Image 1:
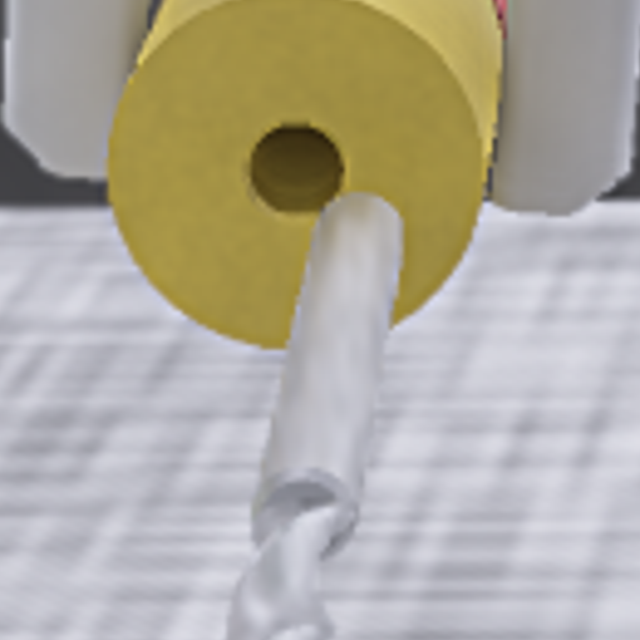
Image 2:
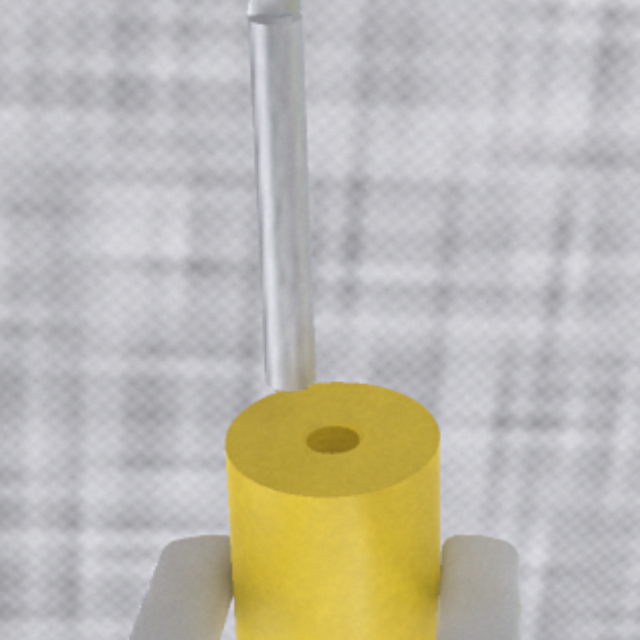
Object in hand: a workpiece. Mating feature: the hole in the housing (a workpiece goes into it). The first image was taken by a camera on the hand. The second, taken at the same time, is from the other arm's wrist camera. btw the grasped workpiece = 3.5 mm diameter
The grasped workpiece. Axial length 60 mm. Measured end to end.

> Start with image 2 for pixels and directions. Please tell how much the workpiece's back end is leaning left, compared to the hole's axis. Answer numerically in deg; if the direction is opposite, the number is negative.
0.3

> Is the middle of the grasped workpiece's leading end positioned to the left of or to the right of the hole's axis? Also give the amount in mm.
left, 3 mm

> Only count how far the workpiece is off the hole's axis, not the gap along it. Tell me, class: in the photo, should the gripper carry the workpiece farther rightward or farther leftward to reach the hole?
It should carry it farther rightward.

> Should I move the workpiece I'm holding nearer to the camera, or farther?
I should move it nearer.

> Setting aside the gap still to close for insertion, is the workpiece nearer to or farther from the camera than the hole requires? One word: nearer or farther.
farther
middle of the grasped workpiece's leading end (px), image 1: (359, 232)
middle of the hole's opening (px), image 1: (295, 171)
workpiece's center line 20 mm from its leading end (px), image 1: (319, 437)
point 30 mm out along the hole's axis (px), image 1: (213, 445)
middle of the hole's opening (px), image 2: (332, 436)
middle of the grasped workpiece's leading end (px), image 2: (291, 383)
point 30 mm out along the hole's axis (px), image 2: (321, 31)
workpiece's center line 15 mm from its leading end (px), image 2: (282, 183)
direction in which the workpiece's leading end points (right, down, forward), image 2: [0.00, 0.93, 0.38]
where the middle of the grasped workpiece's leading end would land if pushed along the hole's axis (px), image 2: (292, 428)
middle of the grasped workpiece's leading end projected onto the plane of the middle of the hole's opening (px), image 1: (367, 203)

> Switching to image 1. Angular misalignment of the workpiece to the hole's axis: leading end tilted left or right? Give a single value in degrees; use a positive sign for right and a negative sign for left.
-1.0

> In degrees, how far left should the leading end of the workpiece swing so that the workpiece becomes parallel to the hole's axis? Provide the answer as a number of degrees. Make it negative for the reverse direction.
-1.0
